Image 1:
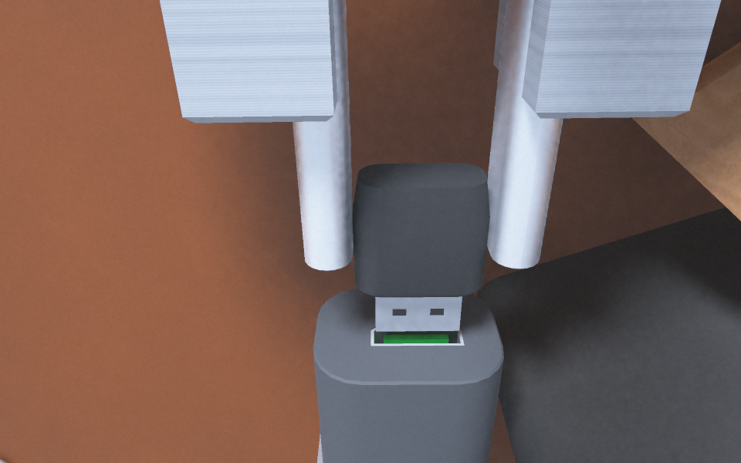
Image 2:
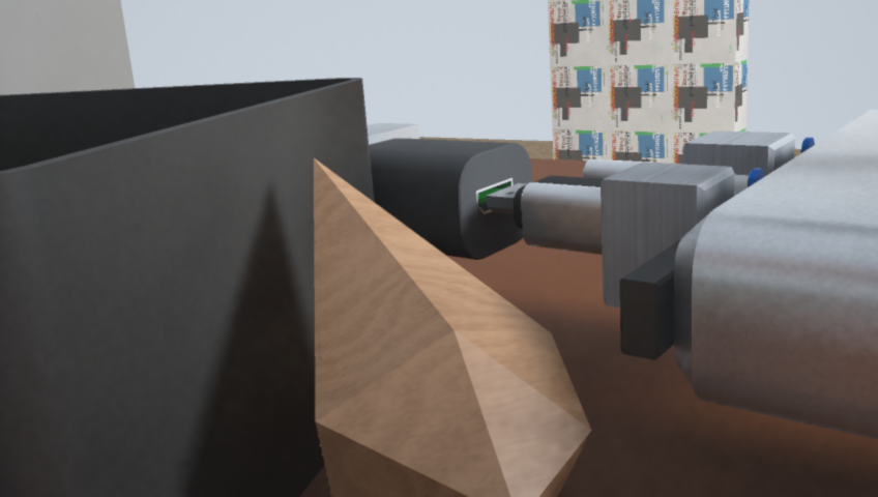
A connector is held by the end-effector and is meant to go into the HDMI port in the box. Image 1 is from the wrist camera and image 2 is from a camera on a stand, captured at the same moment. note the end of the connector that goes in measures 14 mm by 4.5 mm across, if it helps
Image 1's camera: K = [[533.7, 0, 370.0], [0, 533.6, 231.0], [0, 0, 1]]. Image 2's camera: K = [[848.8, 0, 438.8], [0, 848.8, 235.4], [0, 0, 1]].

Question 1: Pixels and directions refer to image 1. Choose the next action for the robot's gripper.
It's lined up and straight, so slide it straight in.
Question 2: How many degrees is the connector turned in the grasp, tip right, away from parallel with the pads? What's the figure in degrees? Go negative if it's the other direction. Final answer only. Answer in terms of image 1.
0
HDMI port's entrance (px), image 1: (416, 333)
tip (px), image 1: (416, 323)
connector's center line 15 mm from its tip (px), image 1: (419, 249)
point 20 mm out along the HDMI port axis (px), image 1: (420, 233)
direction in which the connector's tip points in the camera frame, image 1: [0.02, 0.87, 0.50]
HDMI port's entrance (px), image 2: (495, 196)
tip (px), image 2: (502, 198)
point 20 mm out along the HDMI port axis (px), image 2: (568, 203)
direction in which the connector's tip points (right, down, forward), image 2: [-0.80, -0.10, 0.60]
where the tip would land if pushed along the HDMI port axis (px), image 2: (495, 197)
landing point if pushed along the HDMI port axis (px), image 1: (416, 332)
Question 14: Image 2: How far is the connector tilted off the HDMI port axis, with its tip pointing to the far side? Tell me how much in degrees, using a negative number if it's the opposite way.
0
